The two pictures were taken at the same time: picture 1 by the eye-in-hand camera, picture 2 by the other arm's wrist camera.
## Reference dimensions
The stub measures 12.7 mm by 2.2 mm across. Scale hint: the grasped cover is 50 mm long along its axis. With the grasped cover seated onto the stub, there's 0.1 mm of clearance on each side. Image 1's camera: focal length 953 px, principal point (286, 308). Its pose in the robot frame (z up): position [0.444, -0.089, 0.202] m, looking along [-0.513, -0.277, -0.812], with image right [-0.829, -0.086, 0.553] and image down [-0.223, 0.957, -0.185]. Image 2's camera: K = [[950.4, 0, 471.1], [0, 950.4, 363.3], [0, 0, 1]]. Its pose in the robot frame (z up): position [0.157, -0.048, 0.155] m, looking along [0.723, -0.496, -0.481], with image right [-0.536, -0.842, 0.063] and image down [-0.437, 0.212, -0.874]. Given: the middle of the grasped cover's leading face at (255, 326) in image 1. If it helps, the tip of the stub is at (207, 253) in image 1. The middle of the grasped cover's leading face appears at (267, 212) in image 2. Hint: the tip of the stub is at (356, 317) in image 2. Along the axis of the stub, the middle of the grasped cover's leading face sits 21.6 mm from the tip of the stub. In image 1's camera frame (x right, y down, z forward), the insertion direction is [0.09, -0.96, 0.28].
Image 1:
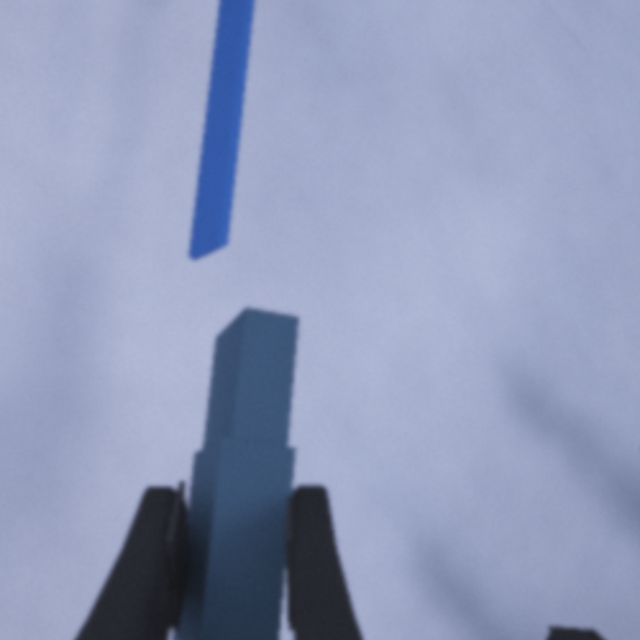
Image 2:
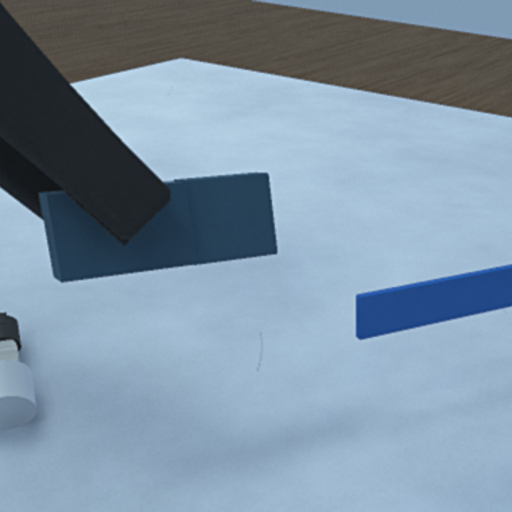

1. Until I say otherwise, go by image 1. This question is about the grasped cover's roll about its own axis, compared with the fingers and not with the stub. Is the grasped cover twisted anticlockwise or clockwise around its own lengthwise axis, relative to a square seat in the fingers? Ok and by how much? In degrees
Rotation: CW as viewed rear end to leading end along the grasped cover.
Clockwise, 19°
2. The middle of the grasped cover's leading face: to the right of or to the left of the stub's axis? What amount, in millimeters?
Right, 10.0 mm
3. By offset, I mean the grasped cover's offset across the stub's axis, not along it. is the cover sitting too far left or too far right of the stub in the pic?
too far right
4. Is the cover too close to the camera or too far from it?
Too close
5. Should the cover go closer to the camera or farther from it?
Farther
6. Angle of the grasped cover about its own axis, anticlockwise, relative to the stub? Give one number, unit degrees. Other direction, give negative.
16
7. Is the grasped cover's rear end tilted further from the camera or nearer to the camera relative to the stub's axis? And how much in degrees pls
Nearer, 2°
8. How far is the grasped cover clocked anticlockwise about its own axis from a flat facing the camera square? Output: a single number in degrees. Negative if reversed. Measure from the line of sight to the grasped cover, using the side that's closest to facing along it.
-15
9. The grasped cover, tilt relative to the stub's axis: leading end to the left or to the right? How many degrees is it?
0°
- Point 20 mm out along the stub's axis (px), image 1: (196, 351)
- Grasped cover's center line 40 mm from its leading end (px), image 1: (229, 580)
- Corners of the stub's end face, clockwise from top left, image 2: (355, 297), (357, 298), (357, 338), (355, 336)
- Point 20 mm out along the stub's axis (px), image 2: (286, 332)
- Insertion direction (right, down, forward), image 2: [0.84, -0.21, 0.50]
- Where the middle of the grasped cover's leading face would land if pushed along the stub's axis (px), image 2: (347, 201)
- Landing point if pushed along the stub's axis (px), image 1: (267, 203)
